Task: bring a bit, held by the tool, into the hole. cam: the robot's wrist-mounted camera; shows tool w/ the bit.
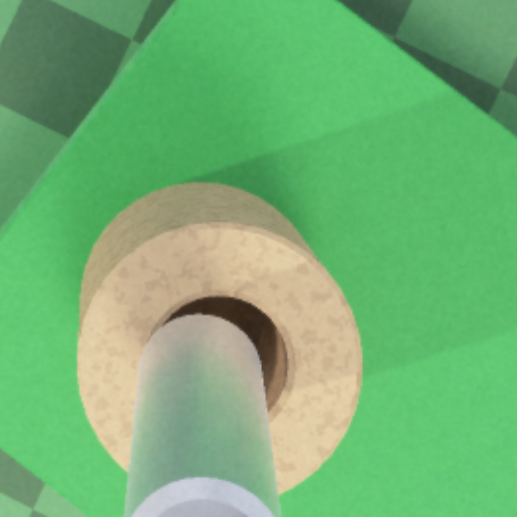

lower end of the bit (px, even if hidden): (200, 371)
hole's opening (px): (219, 365)
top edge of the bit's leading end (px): (200, 323)
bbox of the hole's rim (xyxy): [150, 296, 288, 434]
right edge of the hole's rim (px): (288, 366)
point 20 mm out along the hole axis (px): (240, 433)
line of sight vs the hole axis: 12 deg
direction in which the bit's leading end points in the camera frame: [0.09, -0.06, 0.99]
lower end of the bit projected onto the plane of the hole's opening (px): (196, 359)
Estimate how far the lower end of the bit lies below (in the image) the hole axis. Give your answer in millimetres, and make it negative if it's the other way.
0
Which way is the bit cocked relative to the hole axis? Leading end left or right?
right
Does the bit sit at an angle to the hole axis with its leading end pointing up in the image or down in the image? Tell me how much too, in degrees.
up, 4 deg
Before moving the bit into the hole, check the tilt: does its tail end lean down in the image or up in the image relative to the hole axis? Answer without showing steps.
down
